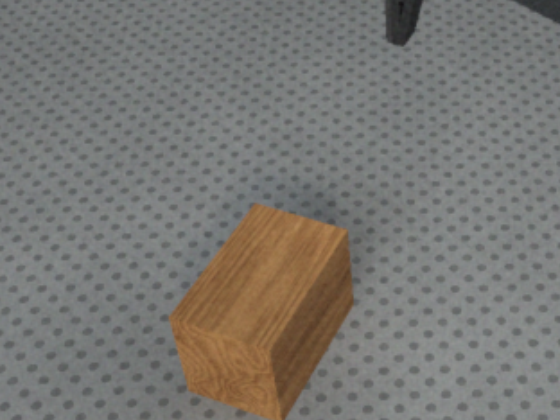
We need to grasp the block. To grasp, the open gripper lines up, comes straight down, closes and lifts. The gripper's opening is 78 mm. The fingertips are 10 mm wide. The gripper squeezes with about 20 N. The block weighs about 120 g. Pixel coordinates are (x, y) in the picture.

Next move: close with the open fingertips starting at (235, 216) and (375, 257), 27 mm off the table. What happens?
The fingers miss it, and close on air.
